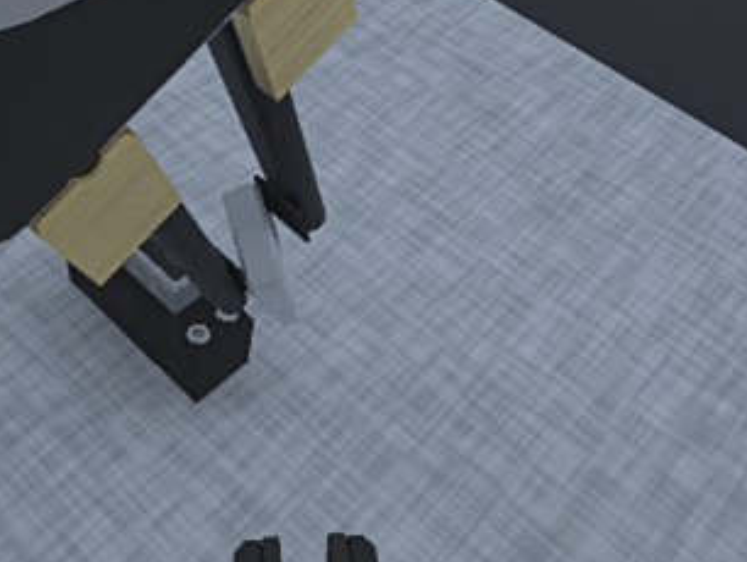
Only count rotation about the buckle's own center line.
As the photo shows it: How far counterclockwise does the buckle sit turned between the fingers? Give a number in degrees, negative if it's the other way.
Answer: -31
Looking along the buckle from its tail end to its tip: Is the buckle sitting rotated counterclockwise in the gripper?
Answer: no
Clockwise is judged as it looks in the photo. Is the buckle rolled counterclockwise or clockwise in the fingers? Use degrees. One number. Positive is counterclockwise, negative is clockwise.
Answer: -31
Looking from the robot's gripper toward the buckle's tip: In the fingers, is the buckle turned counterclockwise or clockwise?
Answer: clockwise
